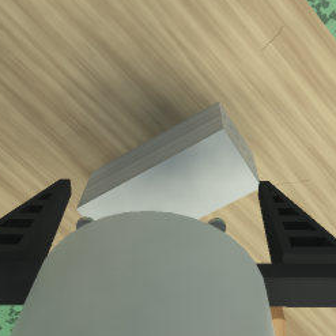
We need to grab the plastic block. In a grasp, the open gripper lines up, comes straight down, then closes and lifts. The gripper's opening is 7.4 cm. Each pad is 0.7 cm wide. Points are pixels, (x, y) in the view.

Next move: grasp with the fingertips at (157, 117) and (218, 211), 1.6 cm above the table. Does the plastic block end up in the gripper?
Yes
